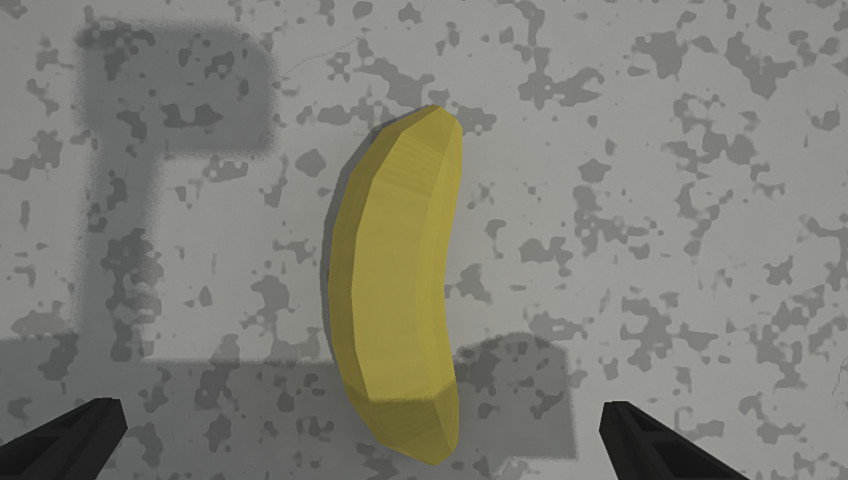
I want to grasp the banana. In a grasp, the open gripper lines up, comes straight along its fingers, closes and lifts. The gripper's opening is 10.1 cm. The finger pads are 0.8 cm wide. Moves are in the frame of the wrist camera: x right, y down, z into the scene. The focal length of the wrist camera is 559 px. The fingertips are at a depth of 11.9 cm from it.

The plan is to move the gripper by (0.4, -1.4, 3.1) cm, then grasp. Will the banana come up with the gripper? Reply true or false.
true

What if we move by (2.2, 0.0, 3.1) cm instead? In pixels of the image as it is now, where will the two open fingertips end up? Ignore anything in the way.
(270, 376) and (645, 379)

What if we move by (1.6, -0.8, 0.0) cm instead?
(200, 377) and (675, 380)

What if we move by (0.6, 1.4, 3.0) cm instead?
(208, 430) and (588, 432)

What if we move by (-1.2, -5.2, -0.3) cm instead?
(61, 162) and (549, 169)

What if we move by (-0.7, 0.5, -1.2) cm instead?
(54, 461) and (586, 463)
